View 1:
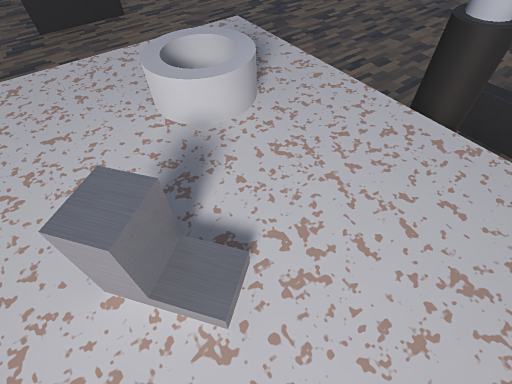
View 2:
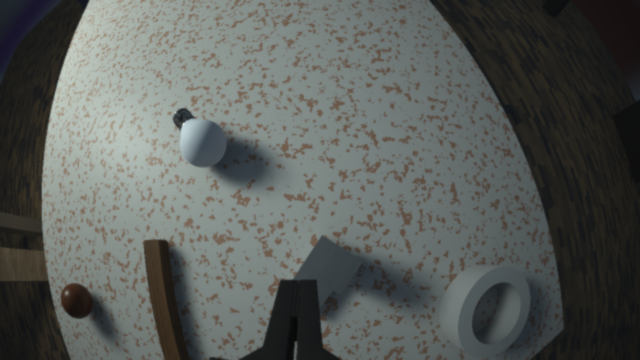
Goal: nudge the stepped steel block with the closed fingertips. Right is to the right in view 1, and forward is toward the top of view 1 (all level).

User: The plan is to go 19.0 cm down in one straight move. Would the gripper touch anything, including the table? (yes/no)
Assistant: yes
